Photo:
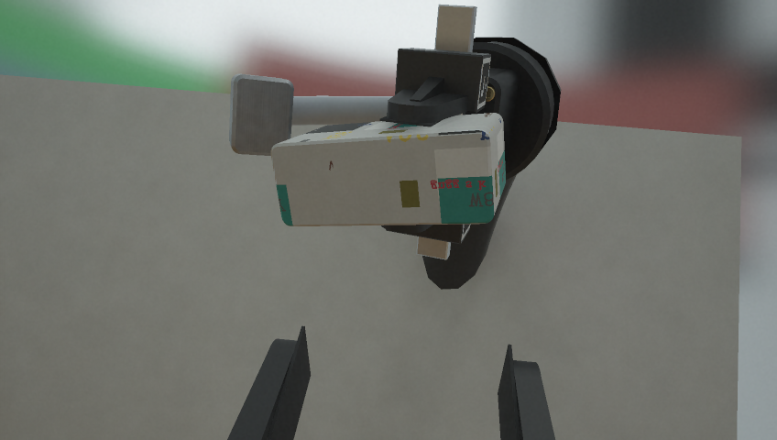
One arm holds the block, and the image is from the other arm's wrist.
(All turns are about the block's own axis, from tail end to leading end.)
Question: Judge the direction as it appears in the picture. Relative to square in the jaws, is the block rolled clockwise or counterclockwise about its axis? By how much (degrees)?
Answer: counterclockwise, 10°

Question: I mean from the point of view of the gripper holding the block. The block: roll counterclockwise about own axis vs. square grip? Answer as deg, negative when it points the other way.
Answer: -10

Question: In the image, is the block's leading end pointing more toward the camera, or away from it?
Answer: toward

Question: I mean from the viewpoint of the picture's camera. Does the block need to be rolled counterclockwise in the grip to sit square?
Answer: no
